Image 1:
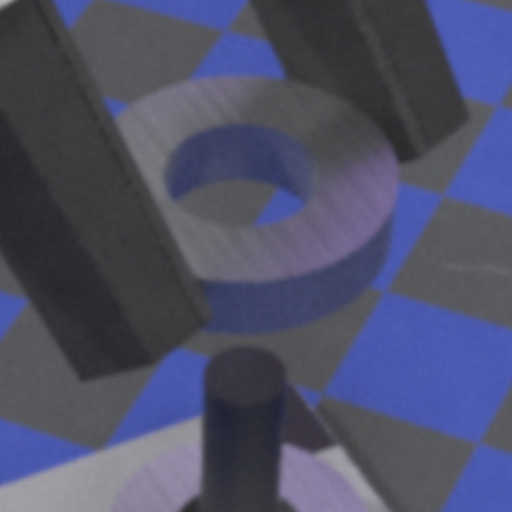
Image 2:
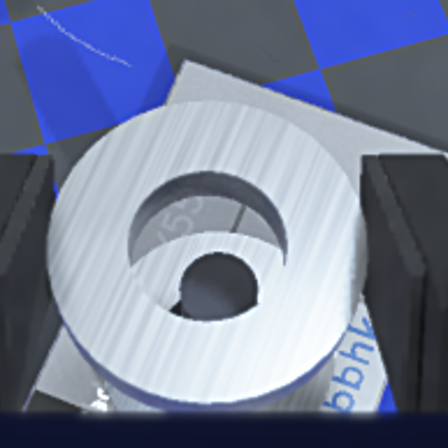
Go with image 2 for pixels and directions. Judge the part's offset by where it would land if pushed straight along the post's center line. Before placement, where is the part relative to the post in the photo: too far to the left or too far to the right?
It's too far to the left.

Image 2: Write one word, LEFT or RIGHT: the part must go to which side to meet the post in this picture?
RIGHT

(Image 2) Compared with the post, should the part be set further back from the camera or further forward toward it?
Further back

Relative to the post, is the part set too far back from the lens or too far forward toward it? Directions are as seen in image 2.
Too far forward toward the lens, 3 mm.
